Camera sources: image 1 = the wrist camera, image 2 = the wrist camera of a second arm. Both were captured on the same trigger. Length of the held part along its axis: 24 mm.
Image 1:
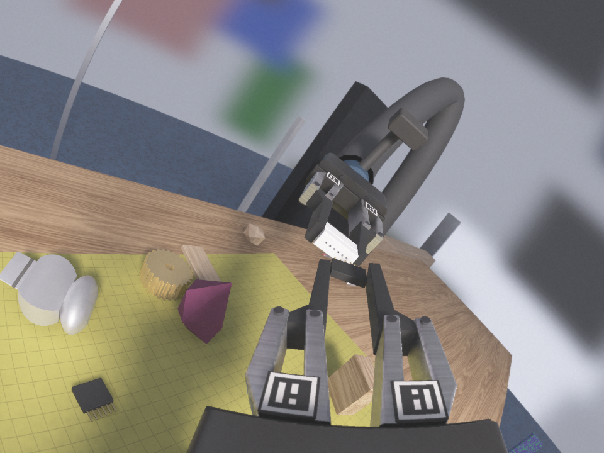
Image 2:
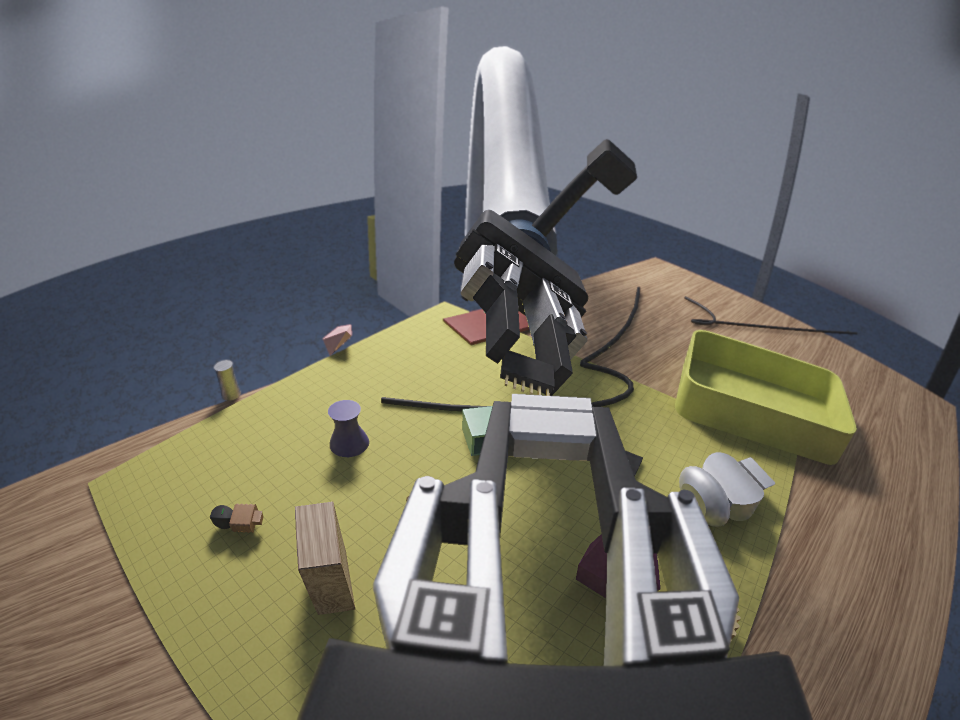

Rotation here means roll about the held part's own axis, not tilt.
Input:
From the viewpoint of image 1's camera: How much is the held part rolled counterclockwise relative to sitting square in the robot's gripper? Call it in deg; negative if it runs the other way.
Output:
-16

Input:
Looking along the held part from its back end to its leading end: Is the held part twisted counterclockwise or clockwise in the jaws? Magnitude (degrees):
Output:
clockwise, 16°

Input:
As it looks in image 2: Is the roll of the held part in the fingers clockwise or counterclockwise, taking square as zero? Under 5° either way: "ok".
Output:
counterclockwise

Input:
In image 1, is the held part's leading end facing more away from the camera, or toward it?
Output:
away

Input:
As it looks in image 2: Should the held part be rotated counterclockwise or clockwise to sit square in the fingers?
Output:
clockwise
